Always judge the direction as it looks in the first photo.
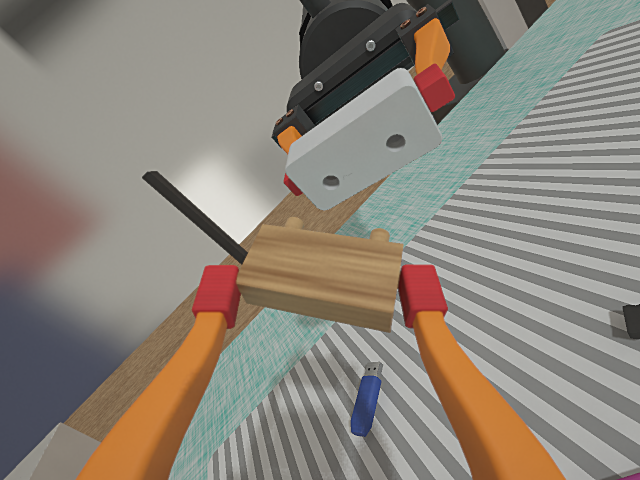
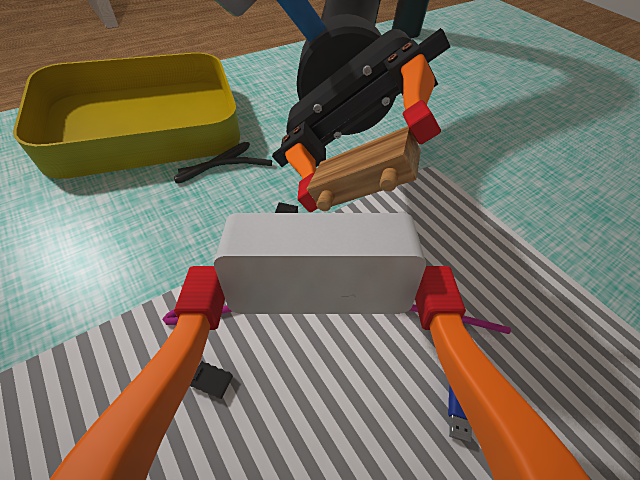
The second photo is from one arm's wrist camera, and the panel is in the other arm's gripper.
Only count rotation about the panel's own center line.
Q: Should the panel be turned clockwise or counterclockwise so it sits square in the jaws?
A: clockwise

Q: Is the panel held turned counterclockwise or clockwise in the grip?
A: counterclockwise
